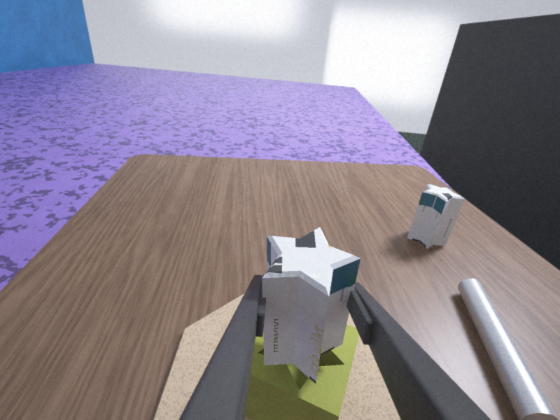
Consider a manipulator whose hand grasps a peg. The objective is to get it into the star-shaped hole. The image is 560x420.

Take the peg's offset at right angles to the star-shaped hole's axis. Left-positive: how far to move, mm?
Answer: -0.7 mm

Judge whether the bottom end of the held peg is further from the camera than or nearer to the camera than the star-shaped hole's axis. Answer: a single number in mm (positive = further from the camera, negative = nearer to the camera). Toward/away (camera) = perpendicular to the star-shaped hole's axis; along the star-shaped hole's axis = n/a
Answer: -4.2

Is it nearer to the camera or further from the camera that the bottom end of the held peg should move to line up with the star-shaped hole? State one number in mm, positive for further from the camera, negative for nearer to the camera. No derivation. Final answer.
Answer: 4.2

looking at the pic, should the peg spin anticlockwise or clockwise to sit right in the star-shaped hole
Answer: clockwise

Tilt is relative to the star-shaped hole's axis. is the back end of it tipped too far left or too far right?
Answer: left

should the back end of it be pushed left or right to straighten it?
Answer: right

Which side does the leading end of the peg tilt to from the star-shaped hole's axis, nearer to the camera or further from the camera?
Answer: Further

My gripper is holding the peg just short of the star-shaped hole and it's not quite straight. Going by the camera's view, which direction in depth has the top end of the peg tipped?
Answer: Toward the camera
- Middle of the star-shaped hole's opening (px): [301, 346]
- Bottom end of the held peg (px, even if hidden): [299, 344]
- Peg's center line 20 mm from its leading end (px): [302, 311]
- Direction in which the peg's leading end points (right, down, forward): [-0.02, 0.84, 0.55]
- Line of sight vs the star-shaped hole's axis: 37.7 degrees
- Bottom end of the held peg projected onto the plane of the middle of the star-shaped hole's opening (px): [298, 354]
